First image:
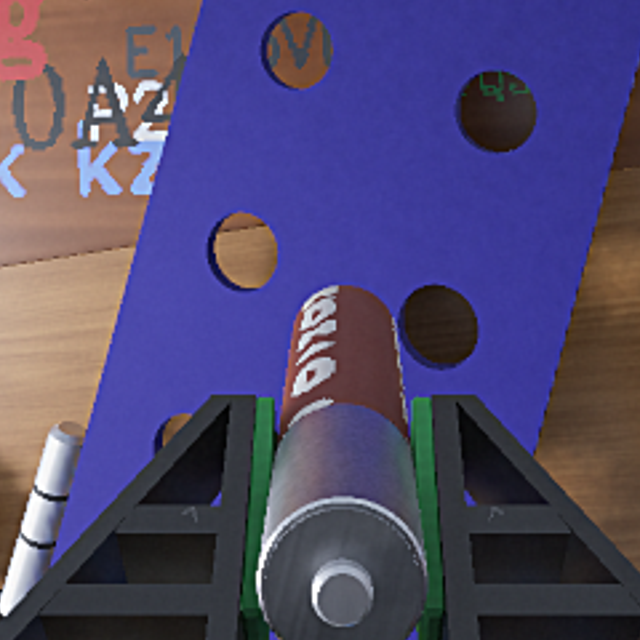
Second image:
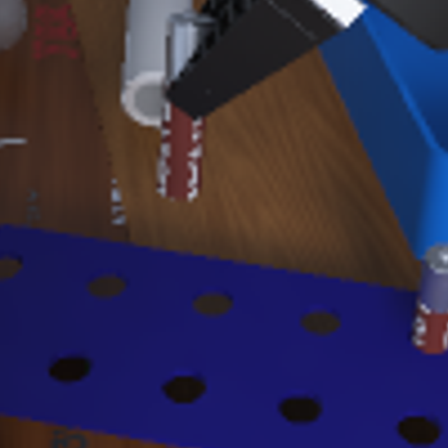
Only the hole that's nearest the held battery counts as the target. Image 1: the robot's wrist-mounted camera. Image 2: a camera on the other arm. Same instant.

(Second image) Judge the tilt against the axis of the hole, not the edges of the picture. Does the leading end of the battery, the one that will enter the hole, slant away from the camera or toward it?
toward
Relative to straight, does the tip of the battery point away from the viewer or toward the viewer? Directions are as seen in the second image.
toward
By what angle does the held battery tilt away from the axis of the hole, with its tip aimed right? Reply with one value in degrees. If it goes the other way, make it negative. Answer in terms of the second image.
-4.8
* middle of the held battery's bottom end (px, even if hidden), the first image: (344, 336)
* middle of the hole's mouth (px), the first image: (437, 327)
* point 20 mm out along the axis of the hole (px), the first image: (395, 367)
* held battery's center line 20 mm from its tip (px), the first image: (343, 420)
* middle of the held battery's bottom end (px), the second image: (178, 191)
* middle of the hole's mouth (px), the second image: (212, 301)
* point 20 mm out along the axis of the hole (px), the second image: (212, 247)
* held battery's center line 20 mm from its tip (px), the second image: (184, 115)
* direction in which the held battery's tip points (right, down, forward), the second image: [-0.11, 0.92, 0.37]
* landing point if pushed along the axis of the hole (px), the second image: (182, 301)
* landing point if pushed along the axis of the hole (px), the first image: (439, 264)
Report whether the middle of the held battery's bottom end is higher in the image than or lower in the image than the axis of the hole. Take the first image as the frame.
higher
